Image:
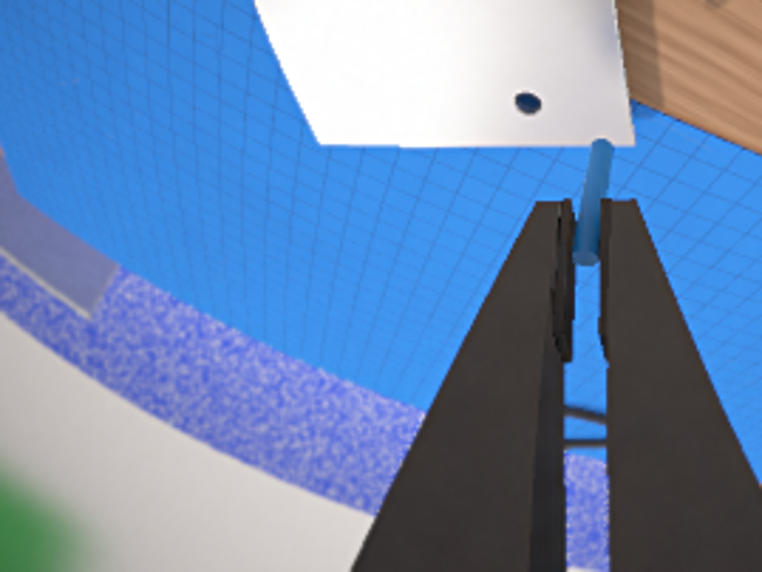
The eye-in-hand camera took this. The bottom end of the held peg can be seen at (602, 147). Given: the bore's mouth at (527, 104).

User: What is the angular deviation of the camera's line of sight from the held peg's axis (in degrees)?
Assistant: 45 deg
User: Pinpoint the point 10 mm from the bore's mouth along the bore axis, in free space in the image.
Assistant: (519, 130)
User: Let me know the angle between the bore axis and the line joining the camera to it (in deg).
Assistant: 43 deg
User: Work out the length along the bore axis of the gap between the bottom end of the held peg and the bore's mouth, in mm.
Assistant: 17.1 mm
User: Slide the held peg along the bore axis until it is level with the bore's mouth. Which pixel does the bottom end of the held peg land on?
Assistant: (610, 99)
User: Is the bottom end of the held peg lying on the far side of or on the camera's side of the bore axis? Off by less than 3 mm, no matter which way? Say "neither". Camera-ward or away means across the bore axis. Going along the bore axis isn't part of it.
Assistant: Camera's side
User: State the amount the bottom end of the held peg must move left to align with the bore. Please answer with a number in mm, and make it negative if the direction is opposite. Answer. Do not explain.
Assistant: +20.1
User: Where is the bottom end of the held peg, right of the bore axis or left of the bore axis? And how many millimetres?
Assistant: Right, 20.1 mm
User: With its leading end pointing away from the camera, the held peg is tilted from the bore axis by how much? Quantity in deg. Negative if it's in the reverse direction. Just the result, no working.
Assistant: 0
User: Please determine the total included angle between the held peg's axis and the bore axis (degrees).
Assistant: 0 deg
